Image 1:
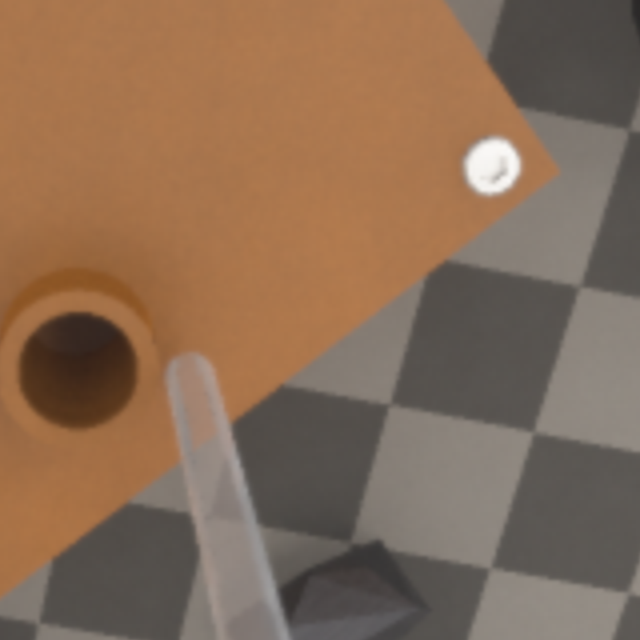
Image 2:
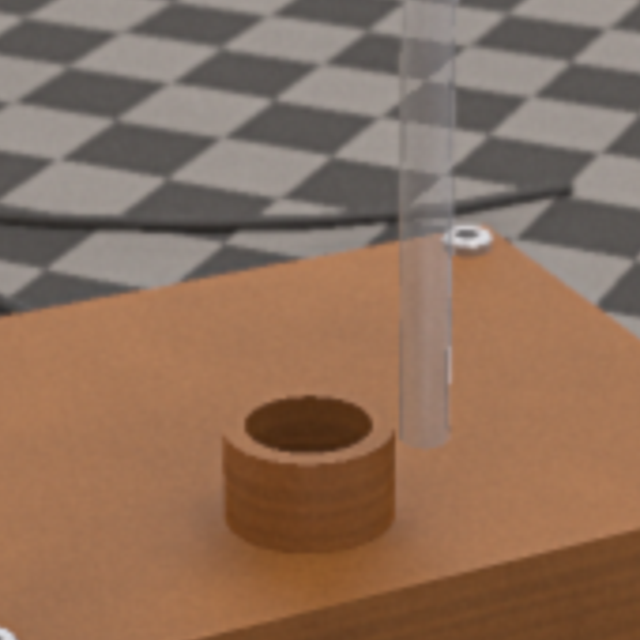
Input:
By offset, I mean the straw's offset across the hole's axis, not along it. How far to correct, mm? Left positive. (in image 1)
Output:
11.7 mm

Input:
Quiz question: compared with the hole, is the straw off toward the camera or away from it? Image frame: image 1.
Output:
Away from it
